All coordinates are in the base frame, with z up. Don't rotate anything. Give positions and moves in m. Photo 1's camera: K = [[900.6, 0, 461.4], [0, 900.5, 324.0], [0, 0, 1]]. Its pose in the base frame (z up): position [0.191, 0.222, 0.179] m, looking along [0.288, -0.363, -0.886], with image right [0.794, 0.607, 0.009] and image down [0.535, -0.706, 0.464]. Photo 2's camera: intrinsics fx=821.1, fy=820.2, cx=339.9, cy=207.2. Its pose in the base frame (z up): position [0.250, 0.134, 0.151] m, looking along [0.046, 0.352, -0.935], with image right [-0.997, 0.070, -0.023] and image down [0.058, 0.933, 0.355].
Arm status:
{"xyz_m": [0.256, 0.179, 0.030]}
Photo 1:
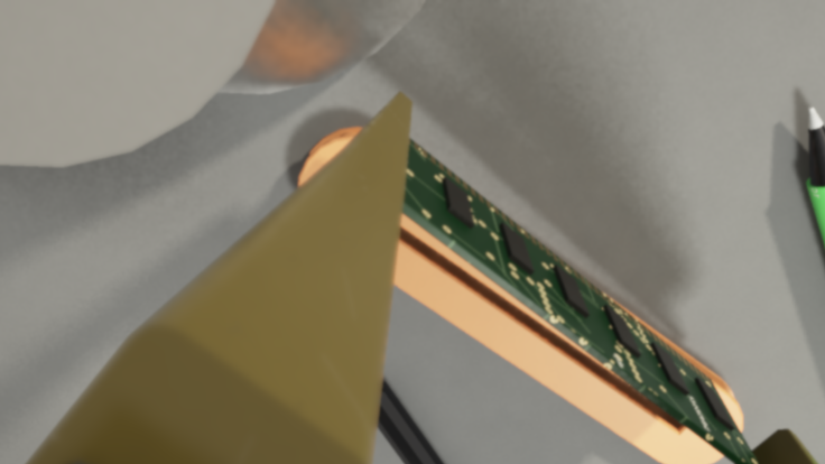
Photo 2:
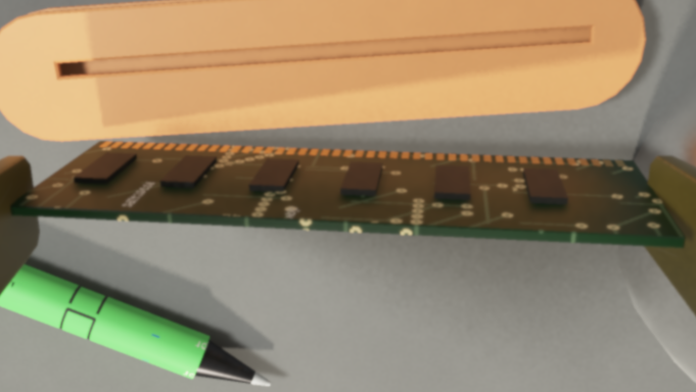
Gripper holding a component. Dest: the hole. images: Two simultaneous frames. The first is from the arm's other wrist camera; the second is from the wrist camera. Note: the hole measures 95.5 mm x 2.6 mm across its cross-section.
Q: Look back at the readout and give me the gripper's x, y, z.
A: [0.256, 0.179, 0.030]

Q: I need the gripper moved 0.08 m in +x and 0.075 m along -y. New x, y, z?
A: [0.336, 0.104, 0.030]
